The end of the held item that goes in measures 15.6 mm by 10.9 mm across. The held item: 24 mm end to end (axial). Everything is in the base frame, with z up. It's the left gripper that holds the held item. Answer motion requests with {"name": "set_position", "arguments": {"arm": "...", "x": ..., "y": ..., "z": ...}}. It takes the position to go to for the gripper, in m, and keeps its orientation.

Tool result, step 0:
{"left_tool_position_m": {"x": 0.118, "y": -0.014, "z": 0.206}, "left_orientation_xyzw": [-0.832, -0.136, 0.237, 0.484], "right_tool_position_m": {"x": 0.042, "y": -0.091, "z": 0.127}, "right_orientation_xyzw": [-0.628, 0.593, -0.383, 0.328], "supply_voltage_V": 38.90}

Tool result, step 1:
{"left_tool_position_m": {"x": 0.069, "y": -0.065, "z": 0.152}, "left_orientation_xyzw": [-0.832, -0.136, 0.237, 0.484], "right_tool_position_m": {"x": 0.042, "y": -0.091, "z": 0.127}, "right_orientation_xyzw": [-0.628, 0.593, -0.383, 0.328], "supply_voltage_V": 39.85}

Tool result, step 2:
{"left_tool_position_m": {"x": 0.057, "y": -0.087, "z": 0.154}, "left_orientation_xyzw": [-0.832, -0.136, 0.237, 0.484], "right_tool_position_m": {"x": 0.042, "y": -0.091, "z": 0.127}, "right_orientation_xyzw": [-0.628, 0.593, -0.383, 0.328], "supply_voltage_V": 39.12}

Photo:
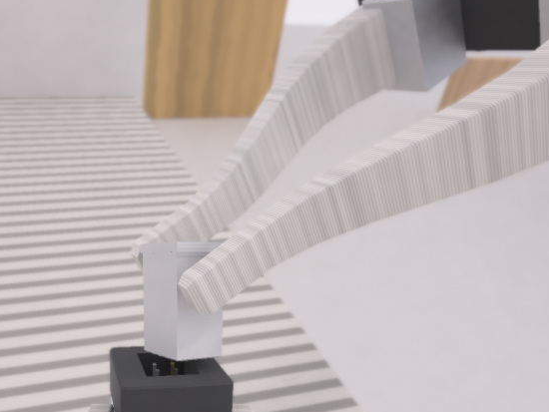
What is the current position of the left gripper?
{"x": 0.057, "y": -0.087, "z": 0.154}
